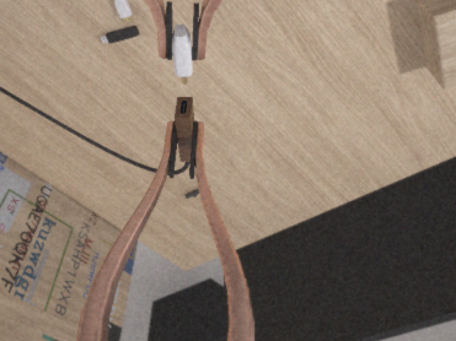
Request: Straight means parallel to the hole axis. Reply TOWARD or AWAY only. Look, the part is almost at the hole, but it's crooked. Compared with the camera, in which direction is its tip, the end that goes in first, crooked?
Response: AWAY
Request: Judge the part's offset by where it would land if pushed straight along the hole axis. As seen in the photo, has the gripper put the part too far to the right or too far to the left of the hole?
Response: It has put it too far to the right.
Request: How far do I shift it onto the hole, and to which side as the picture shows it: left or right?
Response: 2 mm to the left
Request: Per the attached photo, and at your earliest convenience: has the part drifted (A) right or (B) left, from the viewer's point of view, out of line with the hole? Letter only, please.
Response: A
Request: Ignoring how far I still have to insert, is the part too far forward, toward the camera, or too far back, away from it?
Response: It's too far forward.
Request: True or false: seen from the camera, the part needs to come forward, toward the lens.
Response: False
